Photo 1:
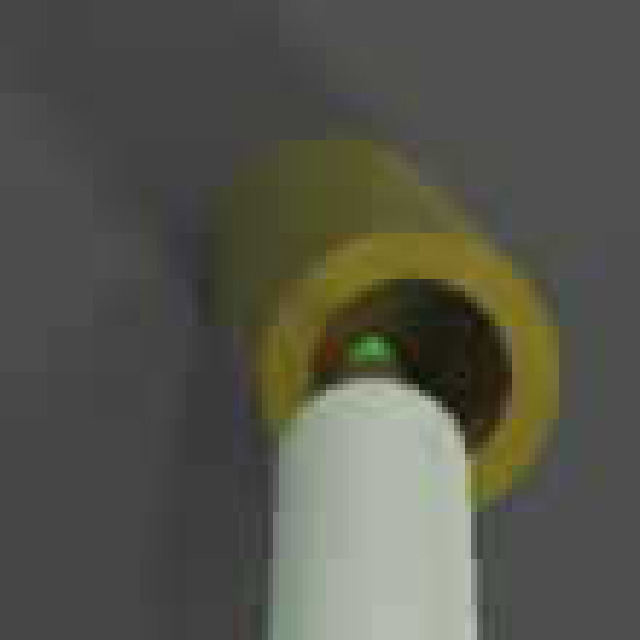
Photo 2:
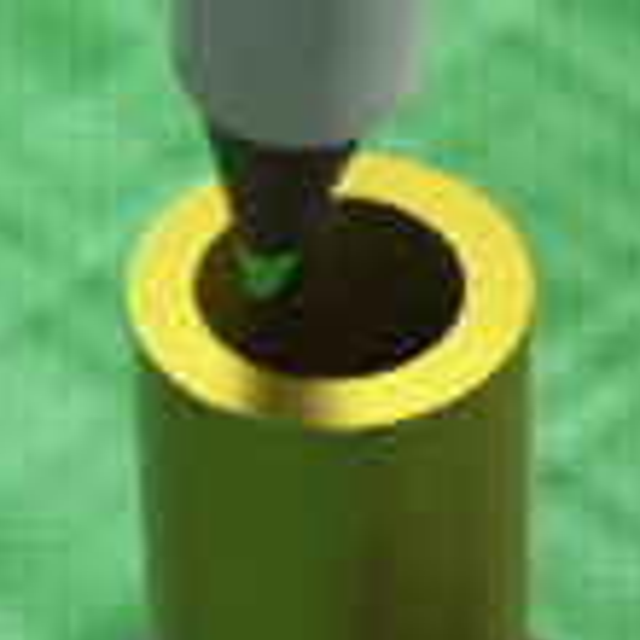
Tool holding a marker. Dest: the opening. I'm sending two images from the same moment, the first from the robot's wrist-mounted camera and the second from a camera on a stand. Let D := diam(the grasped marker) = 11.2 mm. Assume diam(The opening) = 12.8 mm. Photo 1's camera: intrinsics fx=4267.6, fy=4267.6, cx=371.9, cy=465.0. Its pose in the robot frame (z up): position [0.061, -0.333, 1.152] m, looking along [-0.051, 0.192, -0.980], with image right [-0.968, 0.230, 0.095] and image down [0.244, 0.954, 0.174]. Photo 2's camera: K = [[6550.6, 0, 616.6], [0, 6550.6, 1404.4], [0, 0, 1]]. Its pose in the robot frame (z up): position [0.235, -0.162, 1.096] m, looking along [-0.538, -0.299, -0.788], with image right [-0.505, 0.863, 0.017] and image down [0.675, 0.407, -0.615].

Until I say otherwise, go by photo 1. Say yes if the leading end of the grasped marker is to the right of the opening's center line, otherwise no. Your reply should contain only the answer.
No

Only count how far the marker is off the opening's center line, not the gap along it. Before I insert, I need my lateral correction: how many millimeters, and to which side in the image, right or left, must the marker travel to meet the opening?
2.5 mm, right

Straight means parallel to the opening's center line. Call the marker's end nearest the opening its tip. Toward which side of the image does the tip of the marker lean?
Right

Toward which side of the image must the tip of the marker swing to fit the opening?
Left

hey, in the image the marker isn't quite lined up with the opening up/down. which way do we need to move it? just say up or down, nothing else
down

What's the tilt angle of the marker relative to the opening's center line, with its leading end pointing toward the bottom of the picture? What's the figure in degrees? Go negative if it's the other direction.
-13

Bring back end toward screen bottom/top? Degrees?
Toward screen top, 13°
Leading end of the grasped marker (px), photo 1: (372, 349)
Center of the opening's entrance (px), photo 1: (410, 378)
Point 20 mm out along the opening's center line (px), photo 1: (446, 430)
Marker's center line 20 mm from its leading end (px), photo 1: (372, 476)
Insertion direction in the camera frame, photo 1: [-0.10, -0.17, 0.98]
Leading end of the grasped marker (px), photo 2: (262, 287)
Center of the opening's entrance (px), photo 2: (329, 286)
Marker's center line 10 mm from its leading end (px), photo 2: (278, 161)
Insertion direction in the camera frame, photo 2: [-0.02, 0.62, 0.79]
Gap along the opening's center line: 0.03 cm
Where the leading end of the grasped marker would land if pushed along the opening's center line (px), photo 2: (263, 292)
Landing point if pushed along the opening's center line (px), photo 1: (371, 348)

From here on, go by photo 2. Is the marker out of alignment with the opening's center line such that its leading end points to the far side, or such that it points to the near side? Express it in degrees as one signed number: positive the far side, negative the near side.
13
